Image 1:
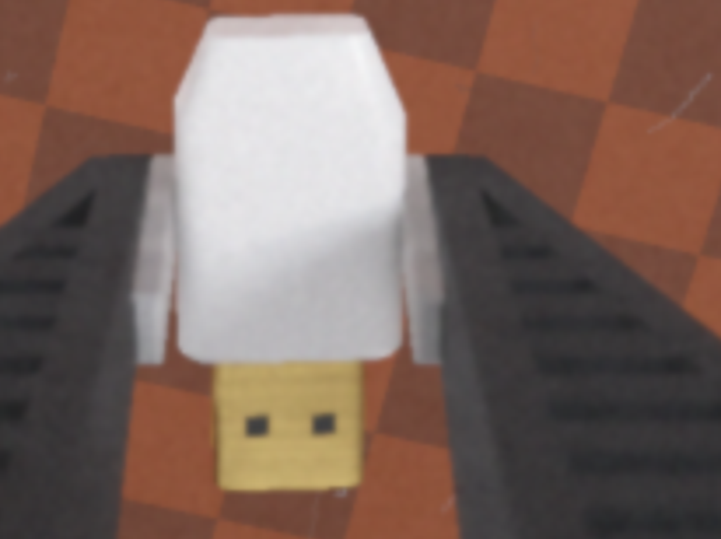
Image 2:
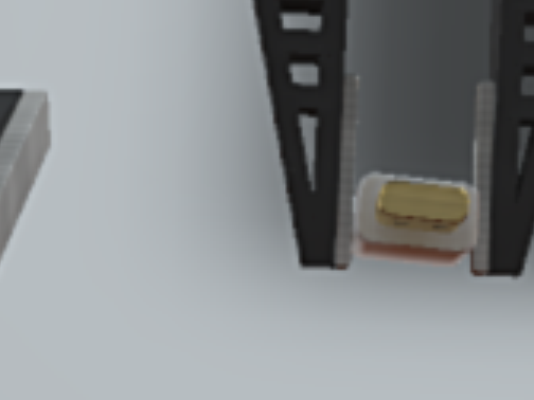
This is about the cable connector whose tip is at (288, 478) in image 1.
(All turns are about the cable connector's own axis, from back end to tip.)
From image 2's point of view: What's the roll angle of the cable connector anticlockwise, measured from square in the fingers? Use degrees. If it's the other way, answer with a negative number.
-4
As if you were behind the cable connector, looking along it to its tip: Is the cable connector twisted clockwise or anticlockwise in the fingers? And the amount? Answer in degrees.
4 degrees anticlockwise
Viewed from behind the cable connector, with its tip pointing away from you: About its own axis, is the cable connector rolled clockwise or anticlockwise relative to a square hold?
anticlockwise
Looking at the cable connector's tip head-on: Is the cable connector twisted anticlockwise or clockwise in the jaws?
clockwise
